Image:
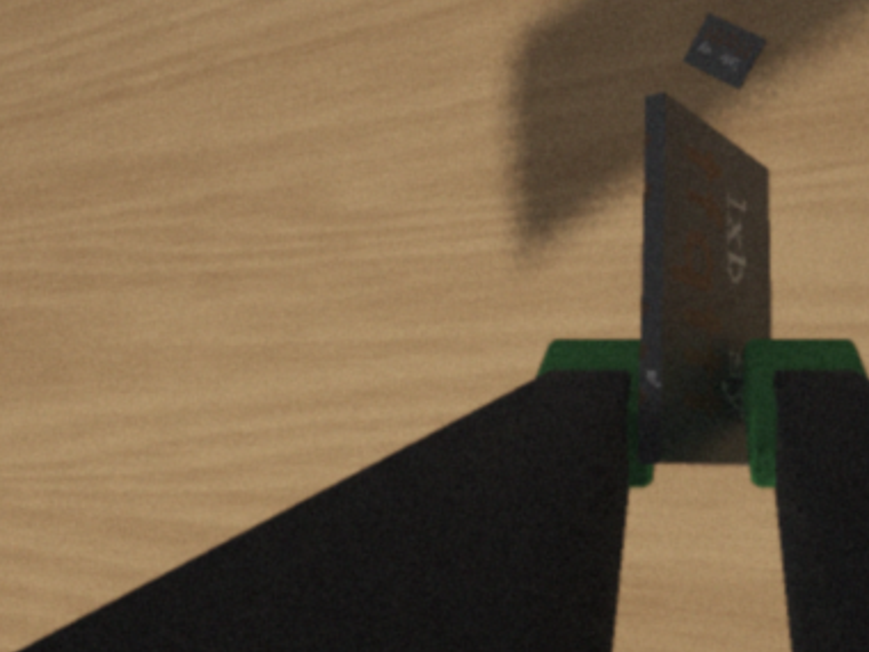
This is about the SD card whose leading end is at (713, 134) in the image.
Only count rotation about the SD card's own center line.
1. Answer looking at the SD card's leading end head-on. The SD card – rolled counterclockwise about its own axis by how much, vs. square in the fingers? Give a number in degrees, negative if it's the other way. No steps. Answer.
-27

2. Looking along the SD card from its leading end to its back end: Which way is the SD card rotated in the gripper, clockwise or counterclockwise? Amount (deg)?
clockwise, 27 deg

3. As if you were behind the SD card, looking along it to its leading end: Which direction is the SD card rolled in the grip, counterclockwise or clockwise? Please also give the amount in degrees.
counterclockwise, 27 deg
